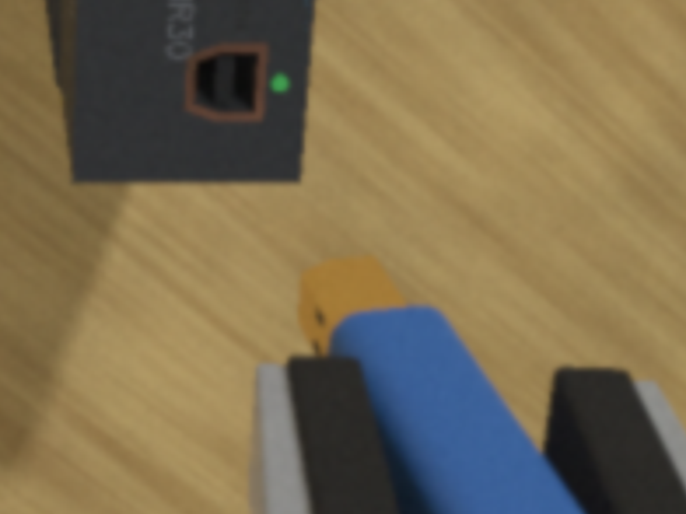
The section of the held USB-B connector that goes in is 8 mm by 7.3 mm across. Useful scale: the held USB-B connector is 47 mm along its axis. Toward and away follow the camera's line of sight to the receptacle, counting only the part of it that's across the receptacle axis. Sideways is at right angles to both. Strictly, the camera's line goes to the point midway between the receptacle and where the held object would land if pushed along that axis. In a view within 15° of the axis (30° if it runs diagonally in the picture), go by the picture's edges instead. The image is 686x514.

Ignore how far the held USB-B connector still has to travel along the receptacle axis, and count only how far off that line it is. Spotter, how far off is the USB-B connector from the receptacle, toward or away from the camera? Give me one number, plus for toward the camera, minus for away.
-1 mm
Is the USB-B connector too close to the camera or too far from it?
Too far
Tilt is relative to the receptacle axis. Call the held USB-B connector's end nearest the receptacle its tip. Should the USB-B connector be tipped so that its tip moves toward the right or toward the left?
Its tip should move toward the right.
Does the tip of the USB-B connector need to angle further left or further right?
Further right
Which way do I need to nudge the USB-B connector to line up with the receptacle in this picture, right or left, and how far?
Left, 3 mm
